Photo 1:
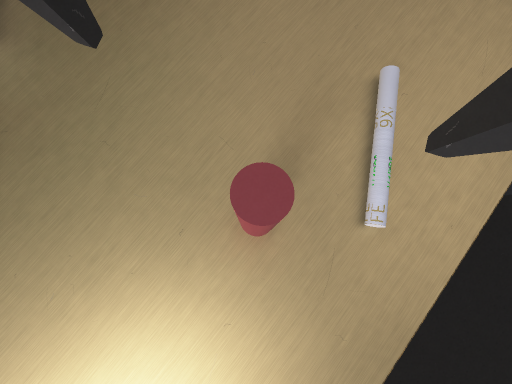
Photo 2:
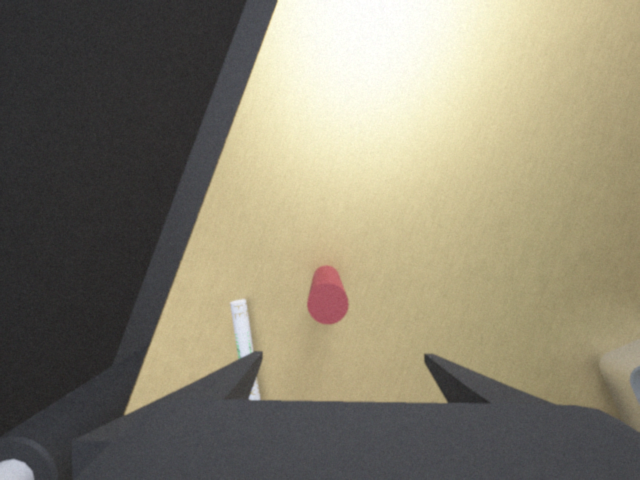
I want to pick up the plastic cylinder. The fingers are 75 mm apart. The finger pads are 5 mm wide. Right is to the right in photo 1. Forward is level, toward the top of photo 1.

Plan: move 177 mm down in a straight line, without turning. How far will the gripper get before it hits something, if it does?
About 149 mm
